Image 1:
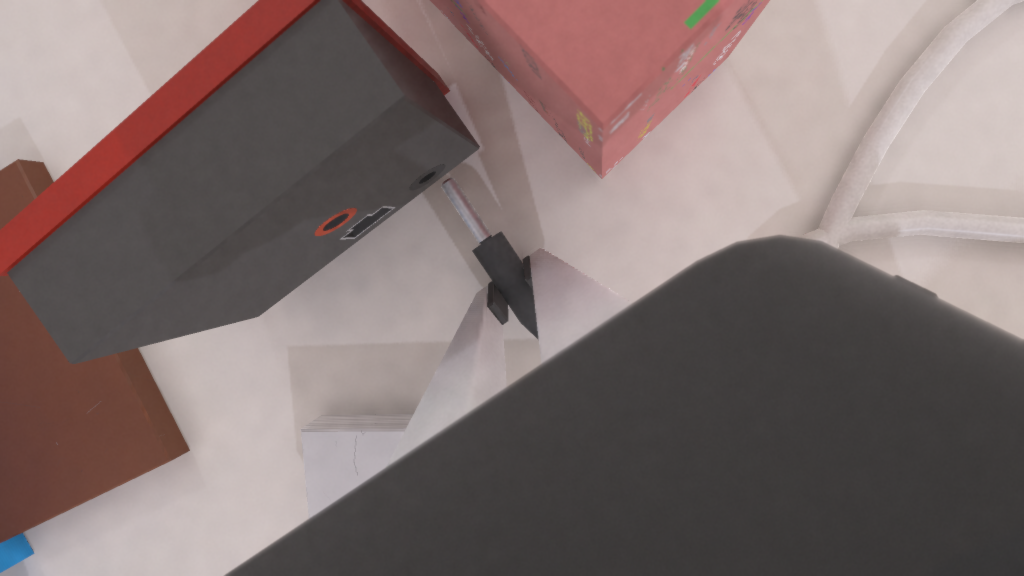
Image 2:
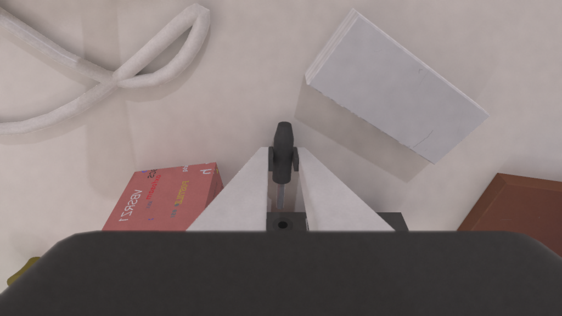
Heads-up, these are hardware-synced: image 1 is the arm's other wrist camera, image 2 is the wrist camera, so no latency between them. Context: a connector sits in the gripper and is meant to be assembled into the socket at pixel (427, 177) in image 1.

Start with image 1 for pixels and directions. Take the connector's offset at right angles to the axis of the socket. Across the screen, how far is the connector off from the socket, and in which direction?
3.3 mm to the right

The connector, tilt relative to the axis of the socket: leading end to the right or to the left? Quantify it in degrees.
Right, 1.1 degrees

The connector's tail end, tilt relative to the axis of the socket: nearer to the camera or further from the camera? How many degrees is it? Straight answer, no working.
Further, 3.8 degrees

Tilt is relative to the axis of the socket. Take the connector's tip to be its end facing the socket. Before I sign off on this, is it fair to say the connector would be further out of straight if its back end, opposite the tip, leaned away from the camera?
Yes

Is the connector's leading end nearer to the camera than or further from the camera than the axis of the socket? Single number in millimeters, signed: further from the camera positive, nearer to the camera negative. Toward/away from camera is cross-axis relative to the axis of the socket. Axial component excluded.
10.8

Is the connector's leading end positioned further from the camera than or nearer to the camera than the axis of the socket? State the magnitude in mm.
Further, 10.8 mm

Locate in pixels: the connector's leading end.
[446, 180]

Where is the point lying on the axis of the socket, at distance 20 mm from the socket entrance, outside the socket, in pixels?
[477, 248]

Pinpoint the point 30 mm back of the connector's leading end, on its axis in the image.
[513, 280]

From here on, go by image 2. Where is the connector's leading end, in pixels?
[279, 207]

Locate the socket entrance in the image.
[282, 224]

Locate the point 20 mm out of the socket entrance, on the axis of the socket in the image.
[283, 193]

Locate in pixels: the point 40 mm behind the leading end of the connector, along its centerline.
[283, 138]

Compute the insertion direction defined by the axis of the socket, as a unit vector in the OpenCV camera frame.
[-0.02, 0.82, 0.58]

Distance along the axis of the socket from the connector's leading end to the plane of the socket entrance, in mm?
0.8 mm

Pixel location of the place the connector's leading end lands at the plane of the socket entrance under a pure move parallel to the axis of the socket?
[279, 208]

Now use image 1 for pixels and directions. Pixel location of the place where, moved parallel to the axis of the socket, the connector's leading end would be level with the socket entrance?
[444, 178]

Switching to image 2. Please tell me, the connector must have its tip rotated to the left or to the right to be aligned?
To the right.

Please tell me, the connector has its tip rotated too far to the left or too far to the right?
Too far to the left.

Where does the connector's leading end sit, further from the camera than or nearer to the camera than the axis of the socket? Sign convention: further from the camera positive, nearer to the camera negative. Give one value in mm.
11.1

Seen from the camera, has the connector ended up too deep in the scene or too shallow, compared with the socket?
Too deep
